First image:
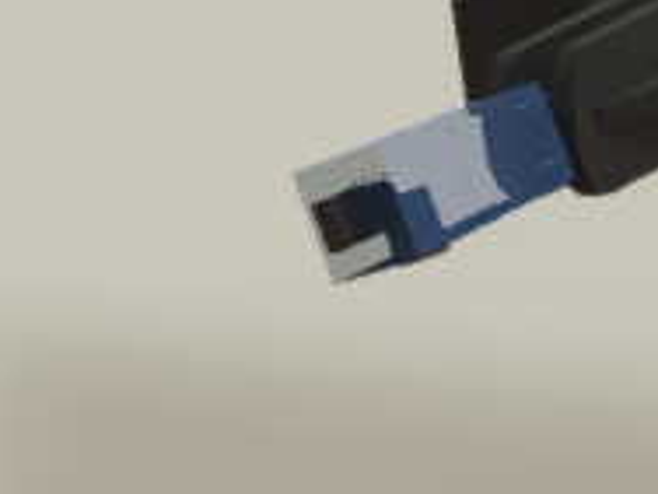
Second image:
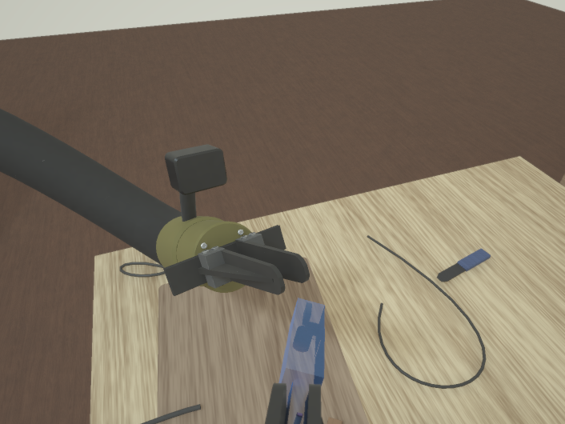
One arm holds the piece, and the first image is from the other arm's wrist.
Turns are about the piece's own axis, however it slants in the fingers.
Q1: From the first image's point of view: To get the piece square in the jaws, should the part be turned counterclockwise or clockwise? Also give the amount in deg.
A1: 14° clockwise
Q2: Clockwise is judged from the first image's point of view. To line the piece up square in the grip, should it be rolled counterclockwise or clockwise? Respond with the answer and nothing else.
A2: Clockwise
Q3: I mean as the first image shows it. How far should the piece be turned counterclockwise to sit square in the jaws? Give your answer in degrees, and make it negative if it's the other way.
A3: -14
